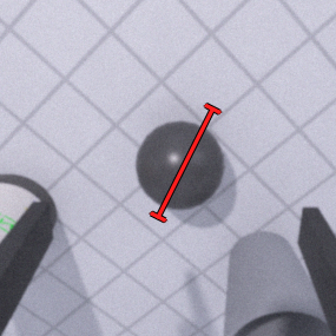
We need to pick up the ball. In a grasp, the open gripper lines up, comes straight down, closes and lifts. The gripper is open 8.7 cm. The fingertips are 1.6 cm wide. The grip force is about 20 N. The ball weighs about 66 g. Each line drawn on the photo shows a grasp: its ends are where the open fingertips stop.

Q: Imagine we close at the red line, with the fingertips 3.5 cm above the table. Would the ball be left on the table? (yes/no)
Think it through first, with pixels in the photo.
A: Open fingertips: (158, 216) and (212, 108)
Way in: clear.
The fingers overlap it by 2.4 cm from their tips.
Width at the pads: 5.7 cm
Once gripped, the pads press on it about 10° from head-on.
Weight: about 66 g
Center of mass: (180, 165), 0.1 cm horizontally from the middle of where it's gripped
The pads can hold that.
Answer: no
